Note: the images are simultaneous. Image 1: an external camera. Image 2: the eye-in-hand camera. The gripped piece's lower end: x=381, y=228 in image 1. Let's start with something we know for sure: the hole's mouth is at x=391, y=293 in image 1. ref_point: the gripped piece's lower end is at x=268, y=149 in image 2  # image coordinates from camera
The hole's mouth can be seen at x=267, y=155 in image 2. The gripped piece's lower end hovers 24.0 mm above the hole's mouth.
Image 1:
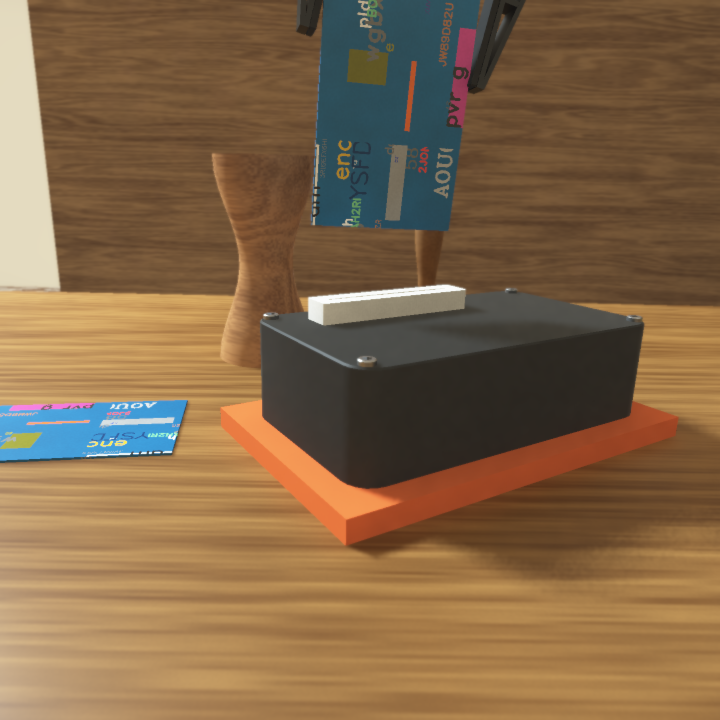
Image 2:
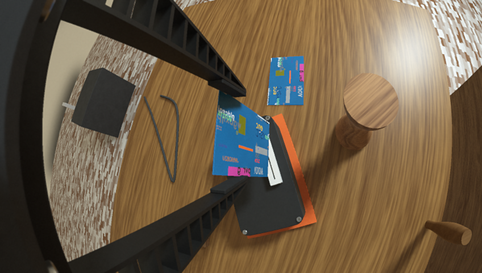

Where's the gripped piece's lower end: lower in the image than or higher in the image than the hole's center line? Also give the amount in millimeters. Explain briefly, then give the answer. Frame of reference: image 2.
Tip at x=268, y=149, hole at x=267, y=155
Gap along the axis ≈ 24.0 mm
Pushed straight in, it lands at x=273, y=153
Its miss has a component of 2.1 px toward the top of the picture
Scale that way ≈ 0.9 px/mm
Offset = 2.1 / 0.9 = 2.3 mm
So: 2.3 mm higher

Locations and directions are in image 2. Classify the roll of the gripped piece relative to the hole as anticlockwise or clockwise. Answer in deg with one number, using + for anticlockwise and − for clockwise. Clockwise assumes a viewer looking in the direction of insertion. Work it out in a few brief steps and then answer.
Across its tip, its midline runs from x=267, y=175 to x=269, y=124
Matched to the hole, that would run from x=275, y=174 to x=261, y=126
So it's rolled about 20° clockwise
So: -20

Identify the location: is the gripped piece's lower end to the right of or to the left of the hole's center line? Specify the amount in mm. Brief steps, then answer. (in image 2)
Tip at x=268, y=149, hole at x=267, y=155
Gap along the axis ≈ 24.0 mm
Pushed straight in, it lands at x=273, y=153
Its miss has a component of 6.3 px to the right
Scale that way ≈ 0.88 px/mm
Offset = 6.3 / 0.88 = 7.2 mm
So: 7.2 mm right

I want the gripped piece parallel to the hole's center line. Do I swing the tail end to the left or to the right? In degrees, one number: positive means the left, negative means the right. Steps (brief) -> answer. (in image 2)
Tip at x=268, y=149
50 mm back along its center line: x=244, y=140
If it were straight, that would be at x=251, y=137
The difference has a component of 7.4 px to the left
At about 1.26 px/mm, that's 7.4 / 1.26 = 5.9 mm
Its tail end leans asin(5.9 / 50) = 7° that way, so its tip points to the right
So: -7

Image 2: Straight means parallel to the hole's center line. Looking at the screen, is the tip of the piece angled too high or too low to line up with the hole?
Too high
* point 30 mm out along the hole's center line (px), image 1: x=394, y=213
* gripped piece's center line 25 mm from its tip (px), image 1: x=388, y=159
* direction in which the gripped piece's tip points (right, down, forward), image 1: [-0.08, 0.92, 0.38]
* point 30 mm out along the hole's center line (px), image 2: x=259, y=151
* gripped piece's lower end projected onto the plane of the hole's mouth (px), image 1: x=379, y=290
